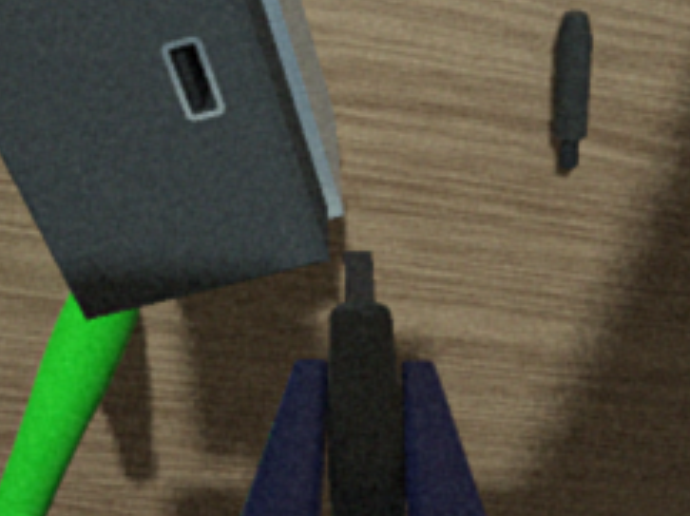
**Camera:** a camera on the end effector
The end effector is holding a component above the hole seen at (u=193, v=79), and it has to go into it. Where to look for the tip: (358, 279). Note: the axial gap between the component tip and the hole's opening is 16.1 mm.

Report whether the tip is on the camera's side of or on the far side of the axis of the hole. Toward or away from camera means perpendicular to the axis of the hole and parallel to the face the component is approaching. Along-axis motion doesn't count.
Far side
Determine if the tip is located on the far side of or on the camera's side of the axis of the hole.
Far side
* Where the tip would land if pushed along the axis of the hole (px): (352, 226)
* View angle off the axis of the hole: 22°
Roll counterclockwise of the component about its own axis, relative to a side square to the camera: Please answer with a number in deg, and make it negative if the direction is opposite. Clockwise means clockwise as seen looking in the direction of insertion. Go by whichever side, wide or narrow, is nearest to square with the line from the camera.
-2
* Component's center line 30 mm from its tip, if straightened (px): (374, 426)
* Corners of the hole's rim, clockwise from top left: (167, 49), (194, 41), (219, 108), (192, 115)
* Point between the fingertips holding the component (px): (364, 377)
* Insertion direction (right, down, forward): [-0.05, -0.39, 0.92]
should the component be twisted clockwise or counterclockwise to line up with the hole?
counterclockwise
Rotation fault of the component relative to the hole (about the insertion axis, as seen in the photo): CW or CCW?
CW
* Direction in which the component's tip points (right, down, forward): [-0.02, -0.47, 0.88]
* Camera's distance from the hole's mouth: 12.0 cm
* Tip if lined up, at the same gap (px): (177, 118)
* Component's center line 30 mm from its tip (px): (365, 441)
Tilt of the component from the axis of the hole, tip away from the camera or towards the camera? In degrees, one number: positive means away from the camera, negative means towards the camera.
-5
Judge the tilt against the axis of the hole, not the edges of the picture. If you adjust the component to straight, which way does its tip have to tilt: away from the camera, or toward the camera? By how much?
Away from the camera, 5 degrees
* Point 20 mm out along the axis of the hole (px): (172, 129)
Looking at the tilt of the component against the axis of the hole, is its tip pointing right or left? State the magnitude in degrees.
Right, 1°
